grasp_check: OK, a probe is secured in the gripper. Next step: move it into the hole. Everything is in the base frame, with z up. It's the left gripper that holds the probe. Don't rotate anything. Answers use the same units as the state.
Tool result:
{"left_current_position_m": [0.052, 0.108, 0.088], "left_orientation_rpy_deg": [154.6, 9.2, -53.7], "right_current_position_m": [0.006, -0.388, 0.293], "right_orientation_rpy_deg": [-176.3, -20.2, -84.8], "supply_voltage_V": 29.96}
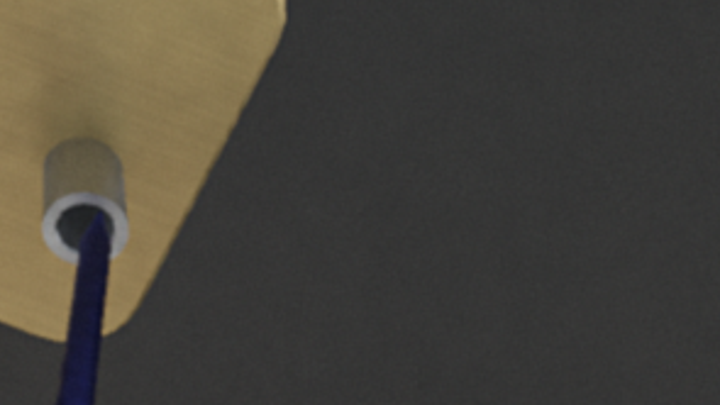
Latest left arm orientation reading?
[154.6, 9.2, -53.7]
